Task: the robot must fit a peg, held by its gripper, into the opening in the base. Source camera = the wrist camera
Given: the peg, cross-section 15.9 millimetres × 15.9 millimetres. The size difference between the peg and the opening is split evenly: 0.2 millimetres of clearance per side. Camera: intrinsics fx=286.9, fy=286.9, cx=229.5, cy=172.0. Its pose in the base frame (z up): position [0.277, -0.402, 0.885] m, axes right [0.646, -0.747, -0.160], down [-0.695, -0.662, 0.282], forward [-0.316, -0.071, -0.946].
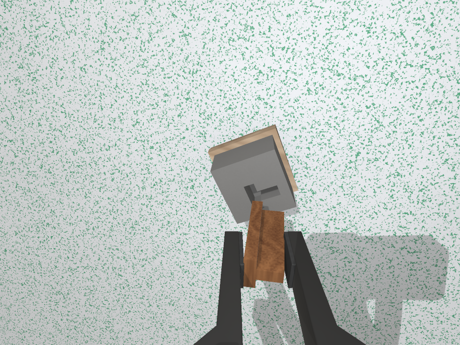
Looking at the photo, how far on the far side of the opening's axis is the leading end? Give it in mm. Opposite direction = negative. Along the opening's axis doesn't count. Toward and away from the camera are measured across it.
5.5

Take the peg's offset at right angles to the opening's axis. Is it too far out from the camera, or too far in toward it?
Too far out from the camera, 5.5 mm.

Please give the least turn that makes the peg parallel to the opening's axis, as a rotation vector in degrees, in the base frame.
[3, 4, 1]

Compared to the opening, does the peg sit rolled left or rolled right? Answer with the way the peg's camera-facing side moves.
right

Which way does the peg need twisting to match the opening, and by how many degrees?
Counterclockwise, 23°

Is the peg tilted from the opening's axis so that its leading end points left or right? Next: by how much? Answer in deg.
right, 5 deg

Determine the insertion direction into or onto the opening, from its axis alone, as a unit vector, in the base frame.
[0.11, 0.21, -0.97]

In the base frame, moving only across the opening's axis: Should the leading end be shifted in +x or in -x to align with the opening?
+x

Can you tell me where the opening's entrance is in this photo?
(263, 194)

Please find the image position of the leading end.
(267, 214)

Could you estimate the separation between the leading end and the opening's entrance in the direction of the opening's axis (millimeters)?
10.2 mm

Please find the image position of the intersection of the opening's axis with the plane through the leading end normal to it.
(264, 206)

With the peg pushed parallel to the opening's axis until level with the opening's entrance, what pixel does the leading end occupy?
(266, 203)
